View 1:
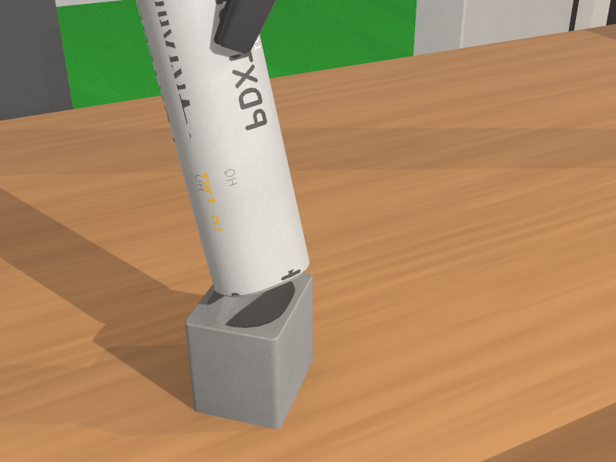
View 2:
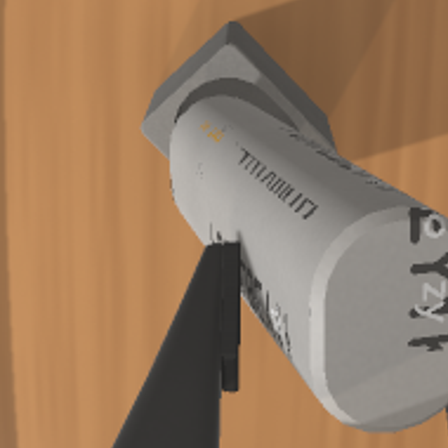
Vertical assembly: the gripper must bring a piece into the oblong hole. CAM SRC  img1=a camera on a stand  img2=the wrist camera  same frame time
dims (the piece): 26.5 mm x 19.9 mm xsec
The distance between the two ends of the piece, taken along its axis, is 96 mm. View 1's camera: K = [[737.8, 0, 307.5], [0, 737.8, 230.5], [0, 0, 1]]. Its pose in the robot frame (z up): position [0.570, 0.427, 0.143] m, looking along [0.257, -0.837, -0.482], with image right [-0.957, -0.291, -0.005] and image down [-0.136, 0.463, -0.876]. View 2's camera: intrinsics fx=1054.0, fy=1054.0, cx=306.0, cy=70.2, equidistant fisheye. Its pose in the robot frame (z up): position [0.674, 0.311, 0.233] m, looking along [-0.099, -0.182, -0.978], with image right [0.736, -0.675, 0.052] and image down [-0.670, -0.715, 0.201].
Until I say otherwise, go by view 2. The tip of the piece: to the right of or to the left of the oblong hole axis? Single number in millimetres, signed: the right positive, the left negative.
-3.6
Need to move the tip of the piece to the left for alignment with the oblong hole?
No
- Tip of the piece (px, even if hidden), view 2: (220,162)
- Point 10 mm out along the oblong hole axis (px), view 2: (239,156)
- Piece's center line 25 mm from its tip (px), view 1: (241,188)
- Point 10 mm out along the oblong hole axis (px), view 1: (249,265)
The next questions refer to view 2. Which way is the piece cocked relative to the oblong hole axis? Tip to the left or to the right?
Left
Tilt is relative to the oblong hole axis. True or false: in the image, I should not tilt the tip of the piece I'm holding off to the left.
True
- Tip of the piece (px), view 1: (262,277)
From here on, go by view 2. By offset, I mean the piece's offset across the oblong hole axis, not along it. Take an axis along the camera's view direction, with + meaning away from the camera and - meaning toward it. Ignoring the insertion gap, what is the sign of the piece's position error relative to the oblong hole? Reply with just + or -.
+
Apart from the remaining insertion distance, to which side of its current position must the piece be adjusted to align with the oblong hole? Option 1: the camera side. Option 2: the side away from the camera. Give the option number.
1
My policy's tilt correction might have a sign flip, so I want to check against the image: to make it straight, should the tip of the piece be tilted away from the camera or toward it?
The tip should be tilted toward the camera.
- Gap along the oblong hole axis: 7.7 mm
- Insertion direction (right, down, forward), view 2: [-0.05, -0.20, 0.98]
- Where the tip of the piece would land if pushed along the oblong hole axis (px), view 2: (221,151)
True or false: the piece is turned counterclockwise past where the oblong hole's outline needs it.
False
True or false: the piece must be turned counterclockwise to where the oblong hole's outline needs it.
True
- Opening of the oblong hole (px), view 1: (251,297)
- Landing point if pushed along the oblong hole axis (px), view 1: (263,301)
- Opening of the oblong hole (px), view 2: (239,142)
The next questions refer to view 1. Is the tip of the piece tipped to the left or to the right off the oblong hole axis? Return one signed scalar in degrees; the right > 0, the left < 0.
10
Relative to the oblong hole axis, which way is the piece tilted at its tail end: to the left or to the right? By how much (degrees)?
10° left
